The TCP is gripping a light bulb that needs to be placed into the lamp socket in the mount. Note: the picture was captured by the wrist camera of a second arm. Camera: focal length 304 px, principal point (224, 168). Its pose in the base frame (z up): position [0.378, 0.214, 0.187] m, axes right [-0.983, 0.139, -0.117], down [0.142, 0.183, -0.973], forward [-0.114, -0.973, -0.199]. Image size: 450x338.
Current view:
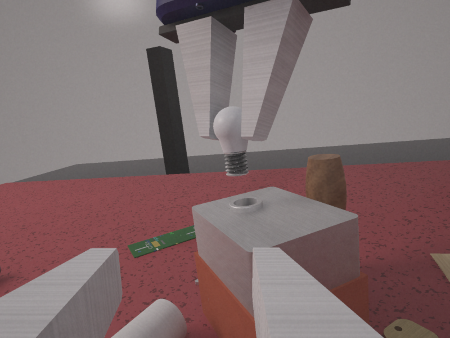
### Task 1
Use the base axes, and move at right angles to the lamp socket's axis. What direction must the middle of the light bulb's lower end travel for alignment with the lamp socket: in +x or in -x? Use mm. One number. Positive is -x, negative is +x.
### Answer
2.5
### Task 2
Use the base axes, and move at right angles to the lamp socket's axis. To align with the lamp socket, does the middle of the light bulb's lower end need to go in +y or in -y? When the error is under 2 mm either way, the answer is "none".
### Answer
+y
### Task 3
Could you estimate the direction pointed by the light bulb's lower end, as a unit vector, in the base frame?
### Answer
[0.02, 0.05, -1.00]
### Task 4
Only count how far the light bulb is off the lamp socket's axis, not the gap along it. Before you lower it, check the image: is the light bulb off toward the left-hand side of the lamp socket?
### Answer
Yes
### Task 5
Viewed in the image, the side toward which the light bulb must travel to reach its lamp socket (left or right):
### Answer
Right
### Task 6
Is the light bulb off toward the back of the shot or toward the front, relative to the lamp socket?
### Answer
Toward the back
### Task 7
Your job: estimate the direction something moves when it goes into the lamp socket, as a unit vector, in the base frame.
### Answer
[0.00, 0.00, -1.00]
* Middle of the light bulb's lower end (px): (237, 174)
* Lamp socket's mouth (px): (245, 201)
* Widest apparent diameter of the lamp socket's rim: 25 px
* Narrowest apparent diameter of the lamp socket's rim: 8 px
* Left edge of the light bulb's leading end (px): (226, 175)
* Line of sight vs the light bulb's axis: 80.1°
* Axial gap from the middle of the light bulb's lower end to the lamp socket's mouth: 16.7 mm
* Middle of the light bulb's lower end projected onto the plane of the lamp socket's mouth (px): (240, 200)
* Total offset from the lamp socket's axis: 4.7 mm
